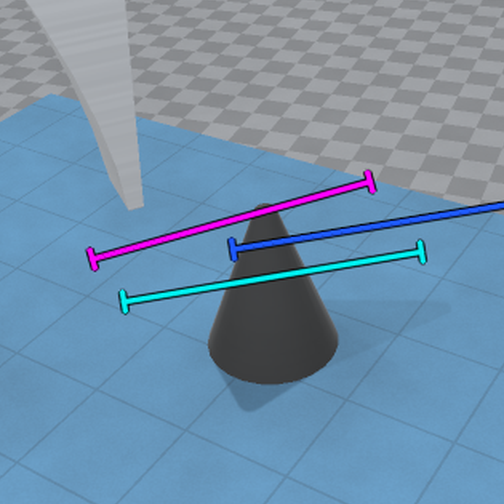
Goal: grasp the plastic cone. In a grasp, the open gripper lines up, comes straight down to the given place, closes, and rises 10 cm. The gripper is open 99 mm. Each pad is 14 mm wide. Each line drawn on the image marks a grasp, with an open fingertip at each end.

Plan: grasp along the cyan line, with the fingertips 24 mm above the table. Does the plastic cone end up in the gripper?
Yes.
